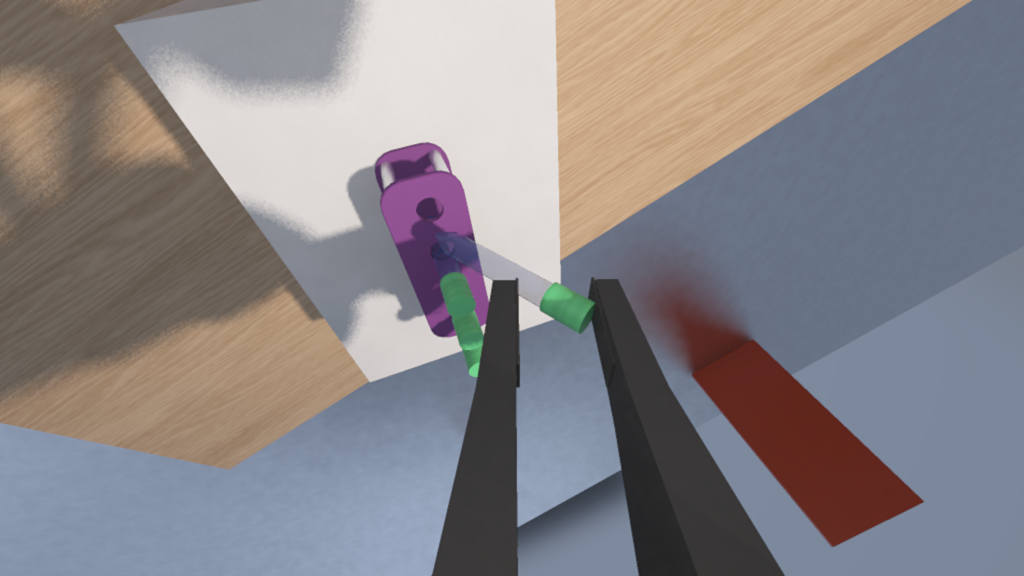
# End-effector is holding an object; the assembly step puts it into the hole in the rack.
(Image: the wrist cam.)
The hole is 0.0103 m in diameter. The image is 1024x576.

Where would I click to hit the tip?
[436, 234]
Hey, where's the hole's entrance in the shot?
[430, 210]
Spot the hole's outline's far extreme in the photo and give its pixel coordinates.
[433, 221]
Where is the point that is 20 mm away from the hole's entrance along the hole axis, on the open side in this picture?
[440, 239]
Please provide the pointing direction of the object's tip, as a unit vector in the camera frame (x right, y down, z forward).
[-0.79, -0.45, 0.41]
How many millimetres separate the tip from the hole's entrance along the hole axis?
13 mm
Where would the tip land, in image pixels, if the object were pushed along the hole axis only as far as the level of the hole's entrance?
[430, 216]
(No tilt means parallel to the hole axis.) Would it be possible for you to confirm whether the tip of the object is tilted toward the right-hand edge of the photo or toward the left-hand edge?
It is tilted toward the left-hand edge.
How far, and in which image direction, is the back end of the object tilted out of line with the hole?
32° to the right
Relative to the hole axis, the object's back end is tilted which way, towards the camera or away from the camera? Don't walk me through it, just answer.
away
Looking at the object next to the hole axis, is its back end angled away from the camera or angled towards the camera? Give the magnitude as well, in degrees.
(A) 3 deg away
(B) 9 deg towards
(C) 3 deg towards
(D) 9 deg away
D
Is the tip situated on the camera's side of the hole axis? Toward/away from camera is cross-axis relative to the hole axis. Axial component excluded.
no
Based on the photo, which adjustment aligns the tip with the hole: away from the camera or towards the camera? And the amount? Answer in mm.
towards, 3 mm
